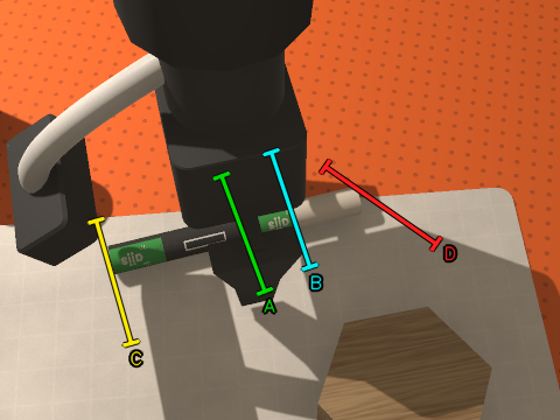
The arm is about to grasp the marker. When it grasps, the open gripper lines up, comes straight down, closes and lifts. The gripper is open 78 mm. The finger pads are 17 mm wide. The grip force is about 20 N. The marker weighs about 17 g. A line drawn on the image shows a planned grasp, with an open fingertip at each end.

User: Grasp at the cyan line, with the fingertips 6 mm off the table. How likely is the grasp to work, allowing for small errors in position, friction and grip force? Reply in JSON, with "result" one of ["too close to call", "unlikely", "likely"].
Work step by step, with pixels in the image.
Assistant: Open fingertips: [271, 152] and [309, 266]
Way in: clear.
The fingers overlap it by 10 mm from their tips.
Width at the pads: 16 mm
Once gripped, the pads press on it head-on.
Weight: about 17 g
Center of mass: [237, 229], 31 mm horizontally from the middle of where it's gripped
The pads can hold that.
Answer: {"result": "likely"}
